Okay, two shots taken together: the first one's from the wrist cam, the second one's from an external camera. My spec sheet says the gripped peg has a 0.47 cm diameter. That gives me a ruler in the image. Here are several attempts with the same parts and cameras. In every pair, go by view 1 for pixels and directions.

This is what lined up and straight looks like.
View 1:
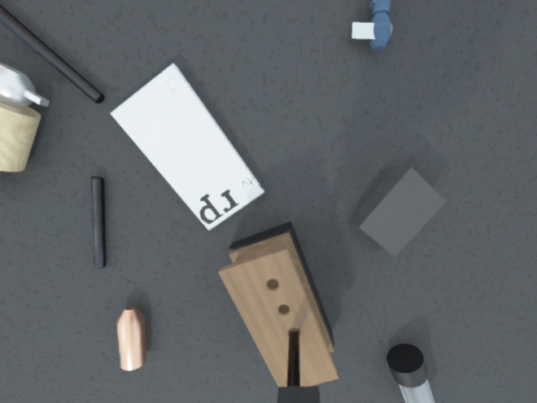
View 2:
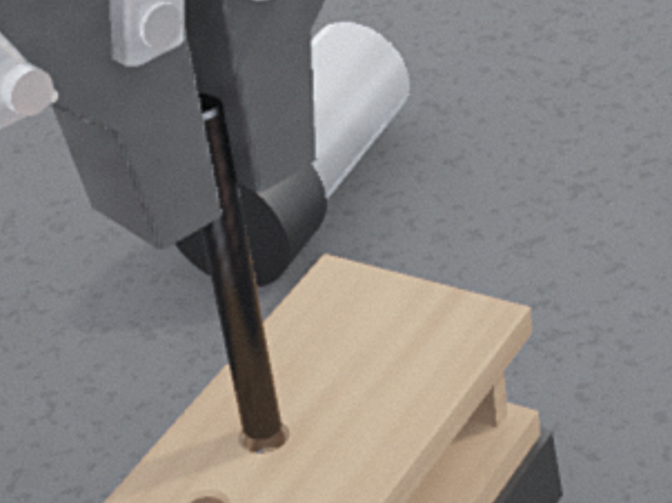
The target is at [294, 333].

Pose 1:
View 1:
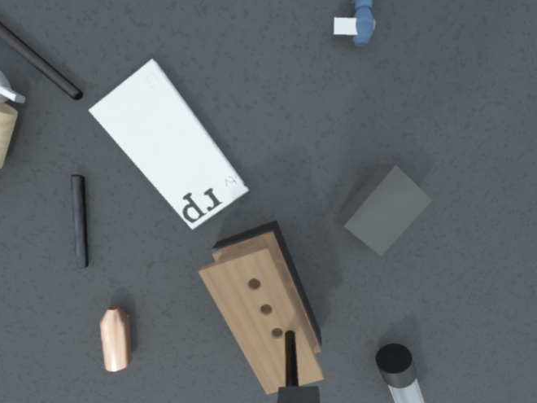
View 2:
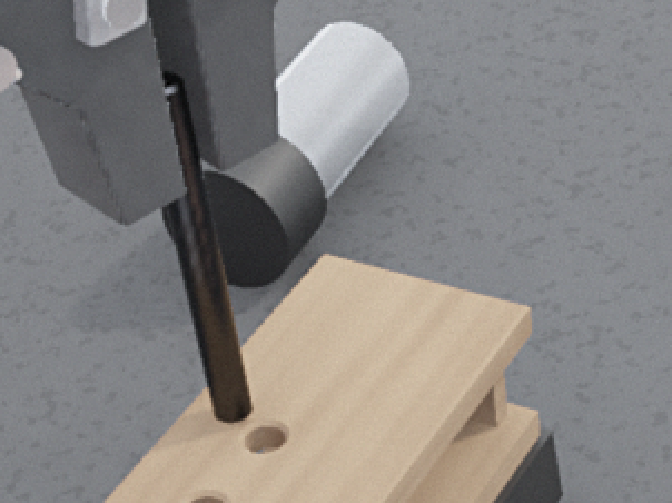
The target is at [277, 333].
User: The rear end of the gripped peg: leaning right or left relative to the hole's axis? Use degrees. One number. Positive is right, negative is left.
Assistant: 3
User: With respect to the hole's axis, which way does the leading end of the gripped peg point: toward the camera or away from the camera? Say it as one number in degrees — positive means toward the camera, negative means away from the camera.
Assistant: 1
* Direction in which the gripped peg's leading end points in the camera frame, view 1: [-0.07, -0.37, 0.93]

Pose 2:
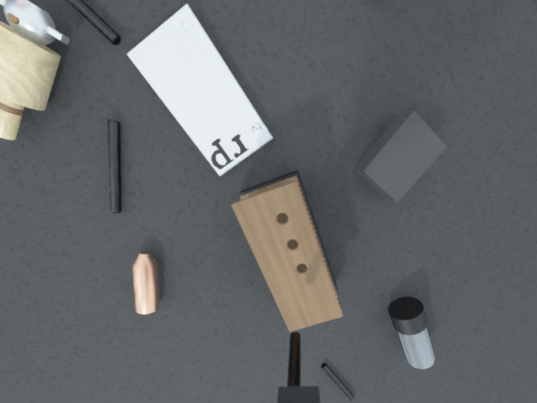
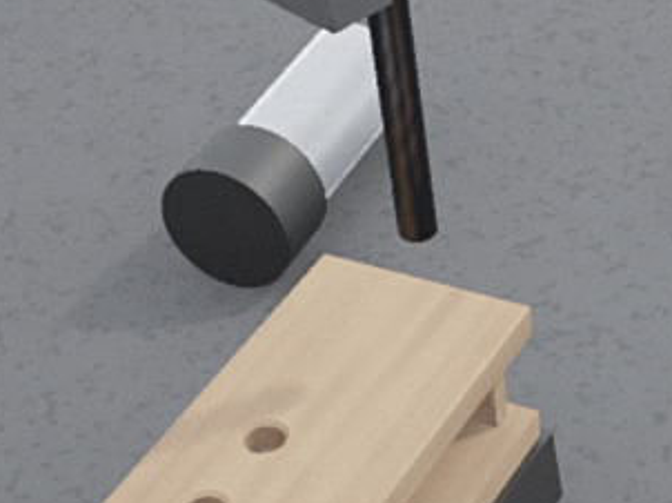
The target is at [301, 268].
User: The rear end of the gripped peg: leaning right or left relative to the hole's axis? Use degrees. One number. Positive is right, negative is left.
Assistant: -1
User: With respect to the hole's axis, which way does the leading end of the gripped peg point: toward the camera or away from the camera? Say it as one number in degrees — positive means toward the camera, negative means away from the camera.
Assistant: -2
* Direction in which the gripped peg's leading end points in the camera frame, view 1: [0.00, -0.35, 0.94]

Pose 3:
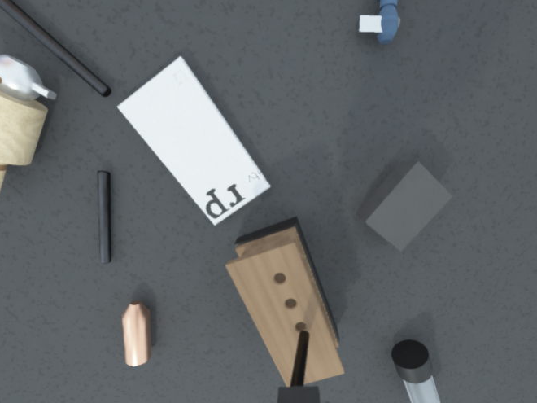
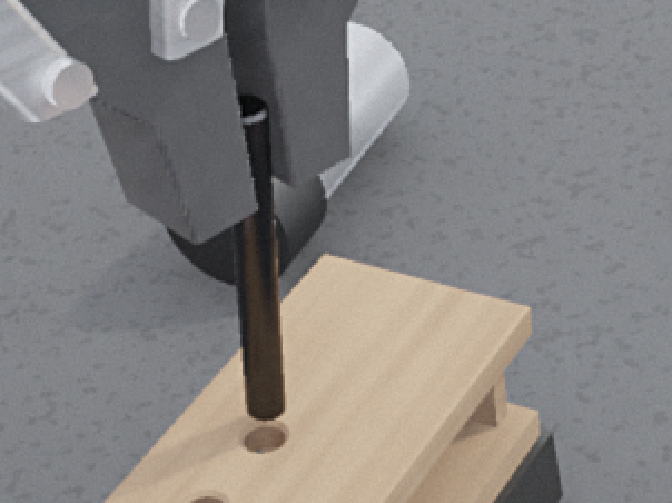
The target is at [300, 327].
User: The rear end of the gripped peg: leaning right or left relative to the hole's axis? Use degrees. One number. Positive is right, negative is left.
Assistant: -8
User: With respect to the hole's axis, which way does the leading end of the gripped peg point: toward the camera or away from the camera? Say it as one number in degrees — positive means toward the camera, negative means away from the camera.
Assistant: 0
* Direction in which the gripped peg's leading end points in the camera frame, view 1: [0.11, -0.36, 0.92]

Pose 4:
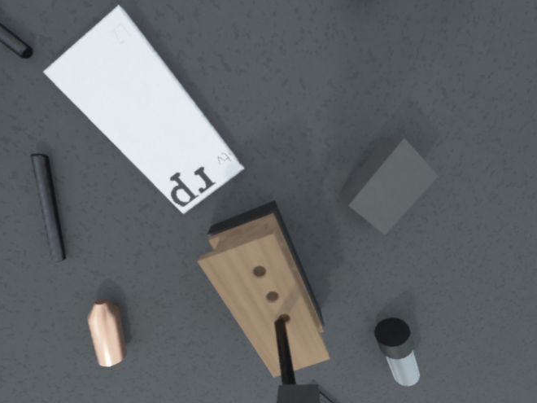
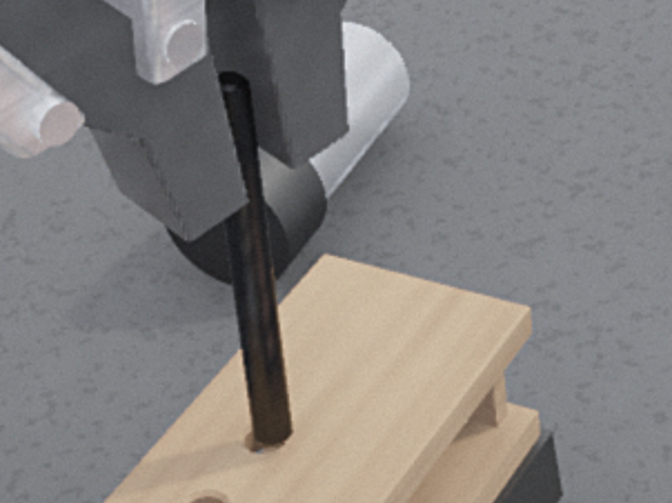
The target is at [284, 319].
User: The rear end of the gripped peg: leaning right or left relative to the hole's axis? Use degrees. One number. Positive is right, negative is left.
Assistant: 5
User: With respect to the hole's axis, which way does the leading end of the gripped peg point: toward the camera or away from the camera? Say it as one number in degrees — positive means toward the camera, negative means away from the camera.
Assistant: 7
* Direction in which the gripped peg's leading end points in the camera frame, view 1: [-0.20, -0.55, 0.81]

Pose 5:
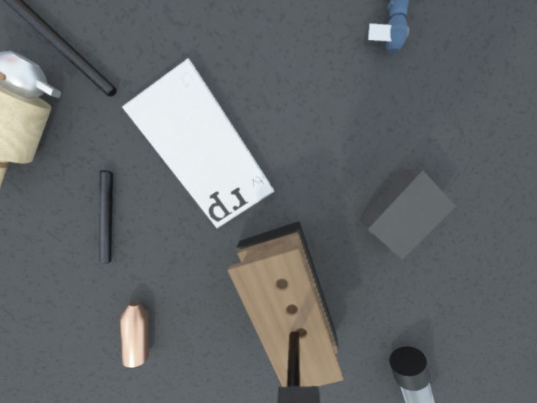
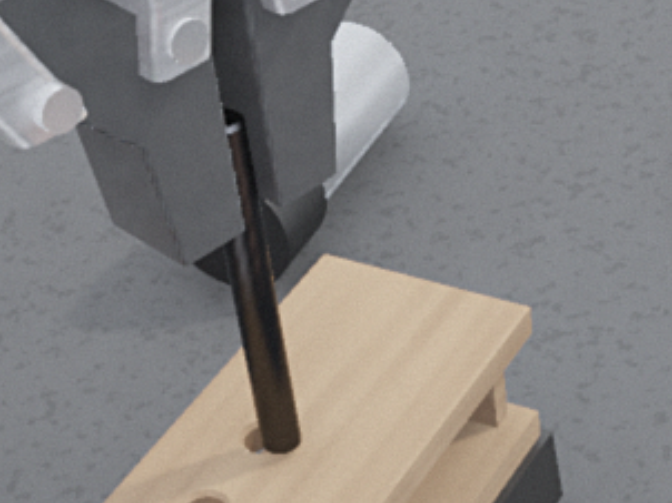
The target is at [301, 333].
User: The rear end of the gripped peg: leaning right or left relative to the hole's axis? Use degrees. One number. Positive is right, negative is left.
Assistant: 0
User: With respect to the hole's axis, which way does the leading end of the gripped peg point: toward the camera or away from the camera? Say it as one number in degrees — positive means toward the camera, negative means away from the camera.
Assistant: 0
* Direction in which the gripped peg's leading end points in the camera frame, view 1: [-0.02, -0.35, 0.94]
